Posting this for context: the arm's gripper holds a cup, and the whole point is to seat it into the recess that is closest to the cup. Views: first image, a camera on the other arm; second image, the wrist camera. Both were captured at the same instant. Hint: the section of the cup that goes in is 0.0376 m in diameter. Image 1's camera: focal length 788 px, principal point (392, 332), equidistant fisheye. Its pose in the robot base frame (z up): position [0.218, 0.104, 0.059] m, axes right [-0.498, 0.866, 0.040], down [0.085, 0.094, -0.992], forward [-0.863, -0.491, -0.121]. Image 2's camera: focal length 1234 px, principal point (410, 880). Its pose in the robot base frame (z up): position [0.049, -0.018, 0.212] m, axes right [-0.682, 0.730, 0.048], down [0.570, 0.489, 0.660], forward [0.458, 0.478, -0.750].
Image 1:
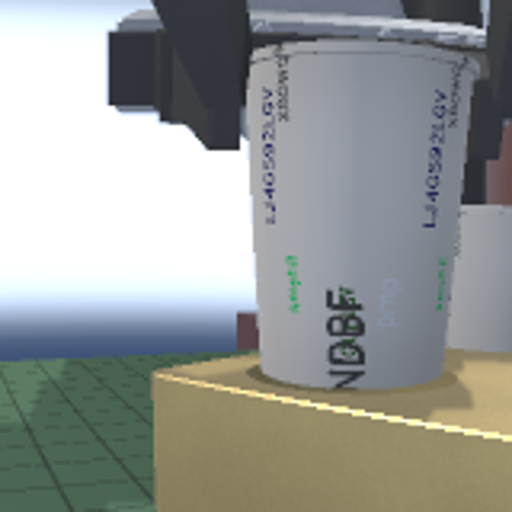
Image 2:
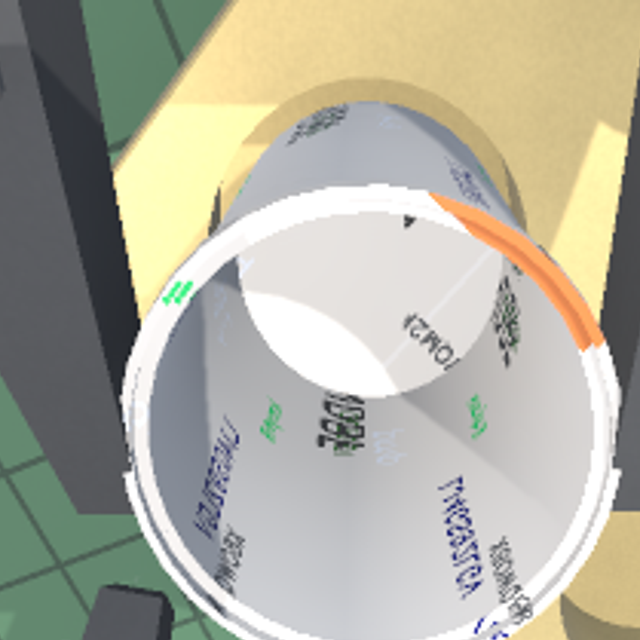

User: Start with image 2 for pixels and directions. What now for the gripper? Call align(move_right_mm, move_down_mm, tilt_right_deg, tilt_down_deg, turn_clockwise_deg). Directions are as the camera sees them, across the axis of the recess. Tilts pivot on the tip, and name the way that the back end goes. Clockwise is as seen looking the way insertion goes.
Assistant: align(-0.1, 0.8, 1, -2, 0)
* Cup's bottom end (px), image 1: (352, 368)
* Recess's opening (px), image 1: (352, 373)
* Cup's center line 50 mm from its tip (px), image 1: (357, 125)
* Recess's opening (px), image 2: (369, 266)
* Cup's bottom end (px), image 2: (370, 262)
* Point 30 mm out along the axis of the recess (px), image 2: (375, 339)
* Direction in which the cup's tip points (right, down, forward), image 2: [-0.03, -0.68, 0.73]
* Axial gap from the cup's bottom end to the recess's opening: 0.8 mm
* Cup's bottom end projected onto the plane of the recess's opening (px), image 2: (370, 260)
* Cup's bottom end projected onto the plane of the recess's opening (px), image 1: (352, 372)
